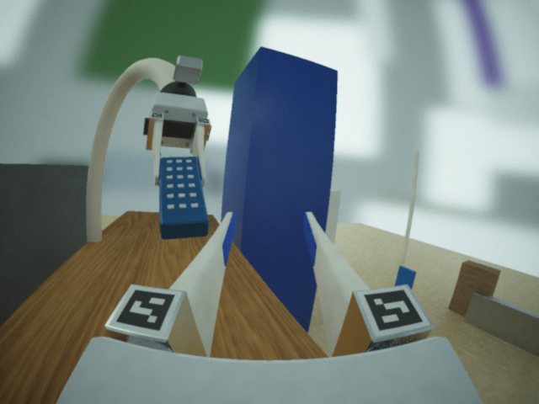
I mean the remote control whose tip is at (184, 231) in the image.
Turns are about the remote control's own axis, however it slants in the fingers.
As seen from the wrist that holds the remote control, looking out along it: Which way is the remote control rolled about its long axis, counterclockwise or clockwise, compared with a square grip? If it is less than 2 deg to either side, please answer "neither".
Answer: Clockwise
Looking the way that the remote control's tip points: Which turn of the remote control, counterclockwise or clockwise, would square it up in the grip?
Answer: Counterclockwise
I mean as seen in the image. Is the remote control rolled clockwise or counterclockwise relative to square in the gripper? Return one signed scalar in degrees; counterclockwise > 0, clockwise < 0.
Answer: 7
